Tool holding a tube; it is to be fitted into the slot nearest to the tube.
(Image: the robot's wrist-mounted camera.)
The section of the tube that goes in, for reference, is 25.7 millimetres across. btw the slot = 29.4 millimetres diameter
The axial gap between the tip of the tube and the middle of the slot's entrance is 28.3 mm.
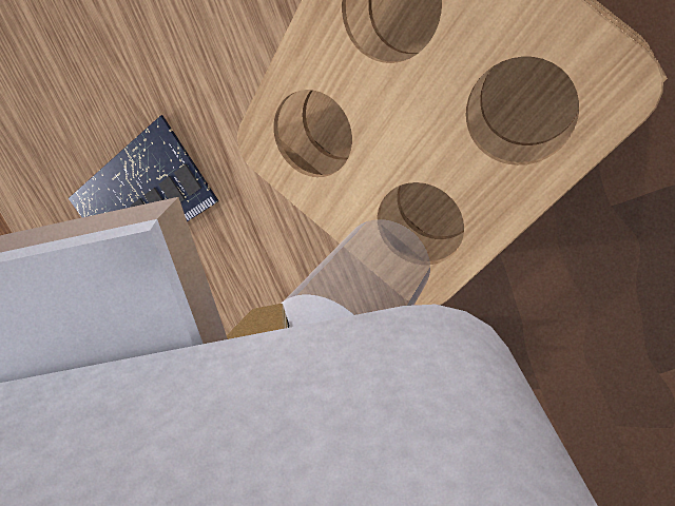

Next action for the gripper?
It's lined up and straight, so guide it straight in.
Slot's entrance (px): [419, 225]
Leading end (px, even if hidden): [387, 259]
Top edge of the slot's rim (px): [422, 183]
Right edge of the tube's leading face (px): [426, 268]
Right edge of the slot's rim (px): [463, 233]
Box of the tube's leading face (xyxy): [349, 222, 426, 295]
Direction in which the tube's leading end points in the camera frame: [0.42, -0.43, 0.79]
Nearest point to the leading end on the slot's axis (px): [390, 264]
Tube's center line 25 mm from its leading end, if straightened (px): [352, 305]
